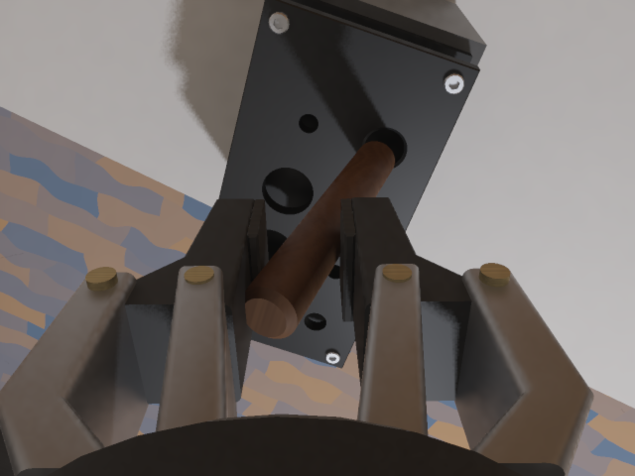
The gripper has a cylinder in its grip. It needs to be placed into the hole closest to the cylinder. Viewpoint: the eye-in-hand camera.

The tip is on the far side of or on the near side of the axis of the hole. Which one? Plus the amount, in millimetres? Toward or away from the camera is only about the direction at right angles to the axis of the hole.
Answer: far side, 2 mm
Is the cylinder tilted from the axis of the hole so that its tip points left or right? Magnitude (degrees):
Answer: right, 13 deg
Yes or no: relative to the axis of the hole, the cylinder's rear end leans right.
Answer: no
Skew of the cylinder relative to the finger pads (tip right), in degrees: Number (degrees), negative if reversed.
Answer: 20
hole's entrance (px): x=384, y=149
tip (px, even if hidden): x=376, y=158
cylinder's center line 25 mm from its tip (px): x=352, y=192
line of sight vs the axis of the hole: 21 deg
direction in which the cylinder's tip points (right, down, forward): [0.34, -0.48, 0.81]
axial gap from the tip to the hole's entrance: 3 mm
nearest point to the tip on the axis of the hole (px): x=384, y=153
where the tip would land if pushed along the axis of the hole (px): x=377, y=154
